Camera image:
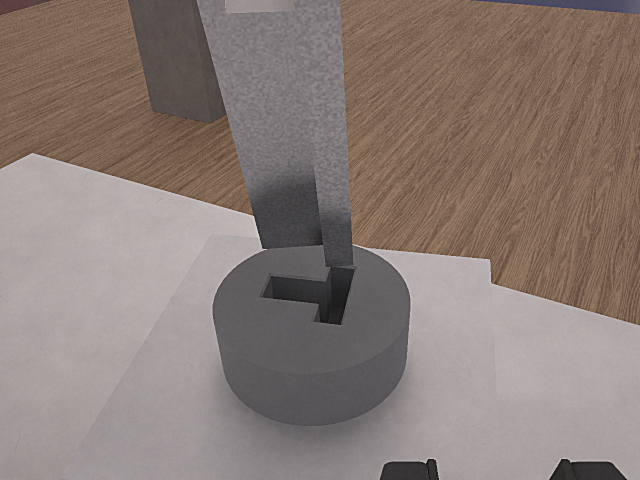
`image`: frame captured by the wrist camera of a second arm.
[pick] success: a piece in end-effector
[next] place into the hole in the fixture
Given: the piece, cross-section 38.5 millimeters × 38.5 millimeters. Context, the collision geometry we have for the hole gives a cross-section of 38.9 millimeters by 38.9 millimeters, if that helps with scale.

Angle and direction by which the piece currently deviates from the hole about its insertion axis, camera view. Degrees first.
13° counterclockwise
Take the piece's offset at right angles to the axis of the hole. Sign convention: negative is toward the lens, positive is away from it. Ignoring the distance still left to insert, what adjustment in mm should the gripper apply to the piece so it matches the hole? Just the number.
-5
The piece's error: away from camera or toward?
Away from the camera.
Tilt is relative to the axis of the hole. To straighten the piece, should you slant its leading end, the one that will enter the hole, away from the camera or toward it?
toward
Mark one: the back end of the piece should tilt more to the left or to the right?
right
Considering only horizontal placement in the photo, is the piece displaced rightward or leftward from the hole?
It's displaced rightward.
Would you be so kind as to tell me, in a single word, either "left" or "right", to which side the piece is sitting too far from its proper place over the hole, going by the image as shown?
right
